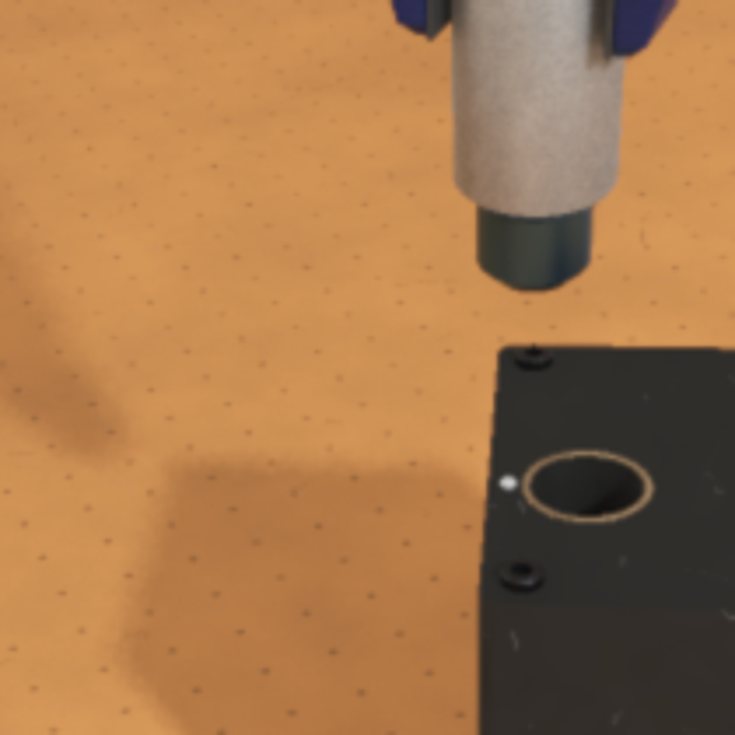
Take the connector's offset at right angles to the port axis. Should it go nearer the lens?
Yes

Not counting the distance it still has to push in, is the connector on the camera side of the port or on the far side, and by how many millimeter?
On the far side, 13.7 mm.

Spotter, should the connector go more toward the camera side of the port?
Yes

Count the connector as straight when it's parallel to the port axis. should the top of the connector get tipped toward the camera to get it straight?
no

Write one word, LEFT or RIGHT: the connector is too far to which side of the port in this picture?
LEFT
